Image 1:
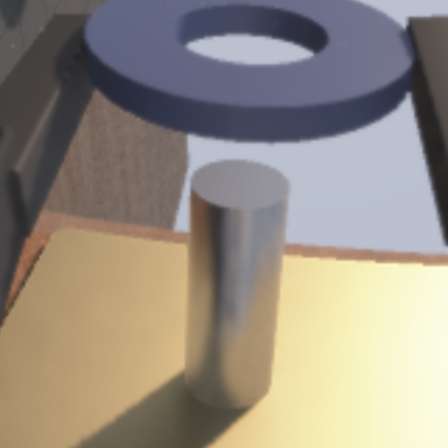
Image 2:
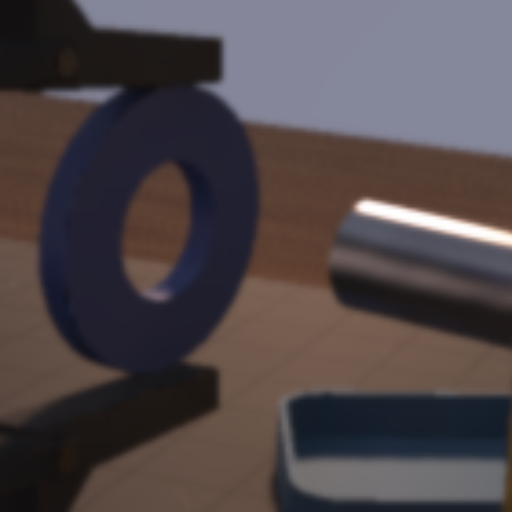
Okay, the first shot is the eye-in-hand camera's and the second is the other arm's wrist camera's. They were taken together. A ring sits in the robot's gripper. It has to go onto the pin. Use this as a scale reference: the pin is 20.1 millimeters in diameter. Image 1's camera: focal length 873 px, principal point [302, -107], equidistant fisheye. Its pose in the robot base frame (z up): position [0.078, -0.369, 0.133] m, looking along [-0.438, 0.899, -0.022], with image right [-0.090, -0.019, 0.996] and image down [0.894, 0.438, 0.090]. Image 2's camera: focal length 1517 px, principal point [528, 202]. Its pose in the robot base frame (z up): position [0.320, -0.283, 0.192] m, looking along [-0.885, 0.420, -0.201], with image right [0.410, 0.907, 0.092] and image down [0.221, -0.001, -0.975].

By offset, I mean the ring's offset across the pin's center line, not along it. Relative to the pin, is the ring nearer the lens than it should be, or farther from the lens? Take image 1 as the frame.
Nearer
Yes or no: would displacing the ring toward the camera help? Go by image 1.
No
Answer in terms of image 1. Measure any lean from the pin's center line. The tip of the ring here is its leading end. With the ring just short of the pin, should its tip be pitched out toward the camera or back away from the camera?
Out toward the camera
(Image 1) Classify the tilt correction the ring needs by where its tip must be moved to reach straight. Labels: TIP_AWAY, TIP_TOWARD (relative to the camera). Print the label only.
TIP_TOWARD
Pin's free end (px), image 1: [240, 183]
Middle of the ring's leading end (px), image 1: [248, 64]
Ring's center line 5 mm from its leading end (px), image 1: [250, 37]
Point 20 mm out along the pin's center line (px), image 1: [246, 93]
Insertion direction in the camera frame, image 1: [-0.08, 0.98, 0.19]
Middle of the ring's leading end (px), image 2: [170, 230]
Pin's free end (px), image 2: [360, 256]
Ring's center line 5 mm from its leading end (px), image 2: [150, 225]
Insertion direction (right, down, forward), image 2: [0.87, 0.18, -0.46]
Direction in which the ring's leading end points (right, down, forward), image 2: [0.89, 0.17, -0.43]
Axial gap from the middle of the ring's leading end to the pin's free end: 32.6 mm
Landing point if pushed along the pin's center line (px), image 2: [310, 264]
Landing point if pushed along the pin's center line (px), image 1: [237, 224]
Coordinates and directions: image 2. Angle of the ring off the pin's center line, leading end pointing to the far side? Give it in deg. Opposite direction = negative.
2
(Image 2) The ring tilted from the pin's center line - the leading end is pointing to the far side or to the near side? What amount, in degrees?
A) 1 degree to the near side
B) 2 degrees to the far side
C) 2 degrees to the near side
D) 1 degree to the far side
B
